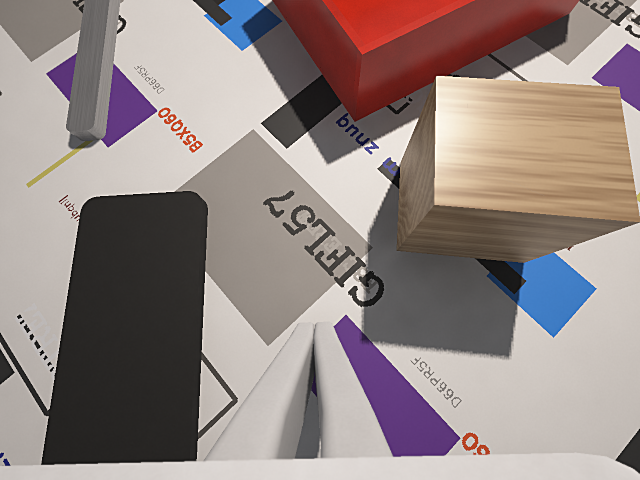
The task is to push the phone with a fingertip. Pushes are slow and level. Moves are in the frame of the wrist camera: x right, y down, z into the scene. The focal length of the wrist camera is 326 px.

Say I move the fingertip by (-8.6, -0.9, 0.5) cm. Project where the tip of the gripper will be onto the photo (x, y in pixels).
(144, 321)

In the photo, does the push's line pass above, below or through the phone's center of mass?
Through it

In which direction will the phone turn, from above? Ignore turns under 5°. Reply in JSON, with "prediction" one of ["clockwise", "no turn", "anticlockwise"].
{"prediction": "no turn"}

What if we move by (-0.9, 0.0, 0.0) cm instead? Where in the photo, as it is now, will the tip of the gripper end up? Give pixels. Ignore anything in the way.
(296, 342)

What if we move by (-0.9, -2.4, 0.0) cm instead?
(296, 293)

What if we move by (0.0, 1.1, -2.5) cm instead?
(314, 387)
